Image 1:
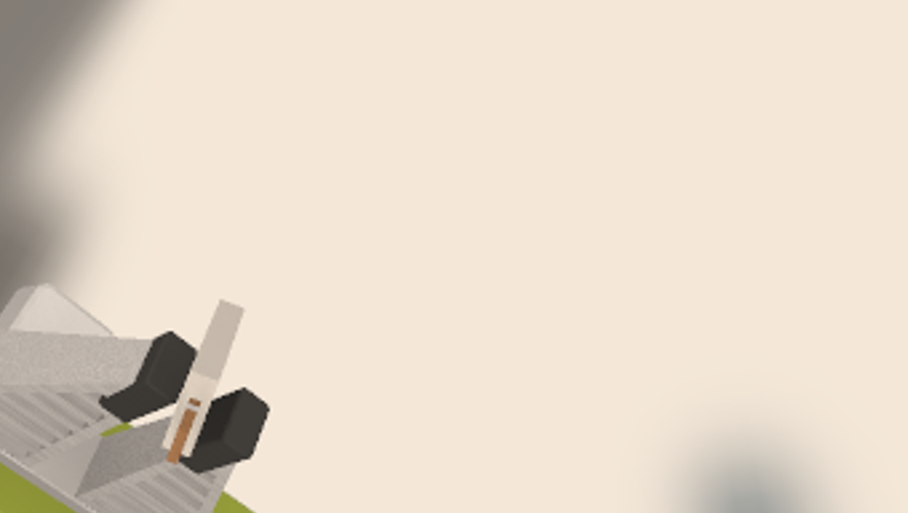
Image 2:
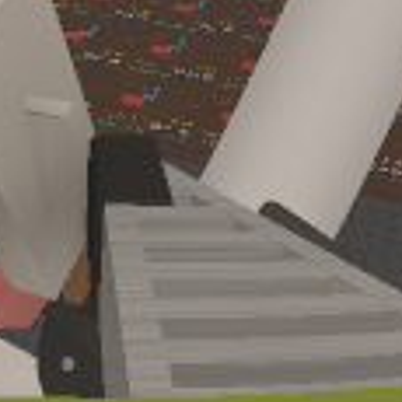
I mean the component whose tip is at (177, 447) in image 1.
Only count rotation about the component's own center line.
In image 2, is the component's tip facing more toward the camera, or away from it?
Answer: Away

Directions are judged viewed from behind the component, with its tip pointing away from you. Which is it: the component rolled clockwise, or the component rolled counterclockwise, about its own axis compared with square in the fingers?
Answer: Clockwise

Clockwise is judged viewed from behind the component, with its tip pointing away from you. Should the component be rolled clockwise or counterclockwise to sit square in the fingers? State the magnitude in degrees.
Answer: 24° counterclockwise

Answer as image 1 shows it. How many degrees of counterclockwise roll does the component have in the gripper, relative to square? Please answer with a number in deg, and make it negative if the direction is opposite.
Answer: +24

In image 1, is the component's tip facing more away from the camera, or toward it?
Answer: Toward

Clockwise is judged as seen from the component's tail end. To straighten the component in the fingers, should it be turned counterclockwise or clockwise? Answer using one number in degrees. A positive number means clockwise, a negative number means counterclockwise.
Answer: -24
